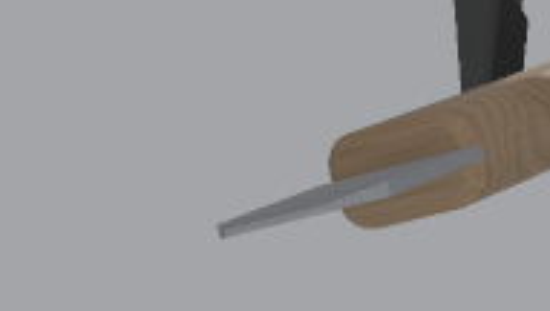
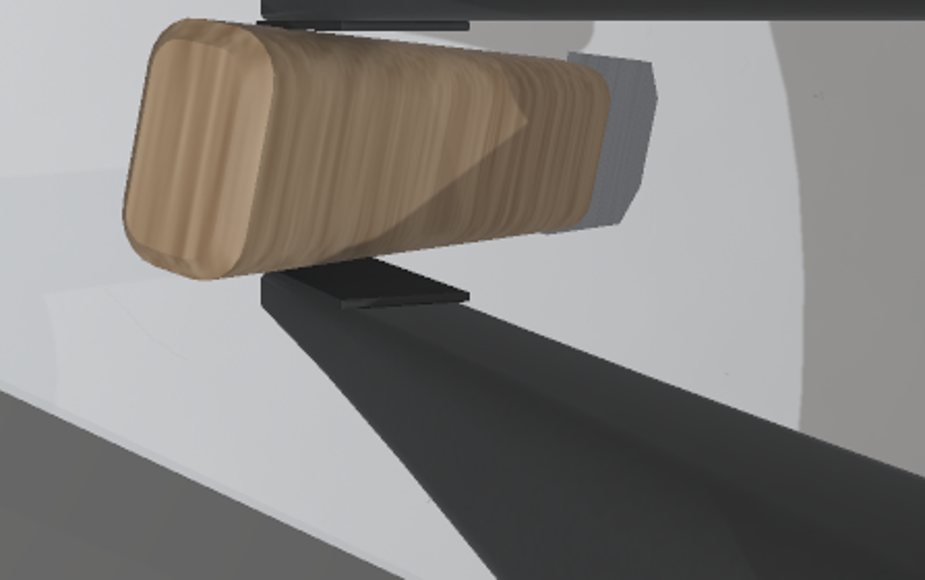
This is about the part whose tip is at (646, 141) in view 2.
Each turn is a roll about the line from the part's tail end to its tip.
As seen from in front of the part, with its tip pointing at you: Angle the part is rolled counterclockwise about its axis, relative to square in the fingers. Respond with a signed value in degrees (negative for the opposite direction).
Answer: 10
